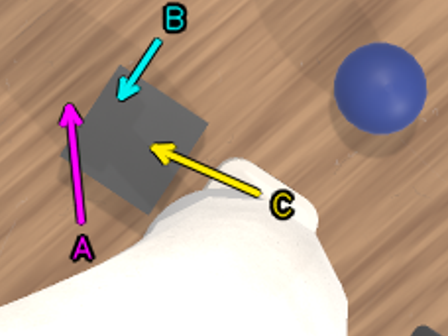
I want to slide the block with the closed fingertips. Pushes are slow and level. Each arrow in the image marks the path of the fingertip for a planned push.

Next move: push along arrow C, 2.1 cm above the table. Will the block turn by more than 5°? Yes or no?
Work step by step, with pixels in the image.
The push goes from (257, 193) to (154, 147).
In the image, it goes mostly left.
The center of mass is at (134, 138).
The push's line passes through the center of mass.
Pushing left, through the center of mass, slides it with almost no turn.
Answer: No
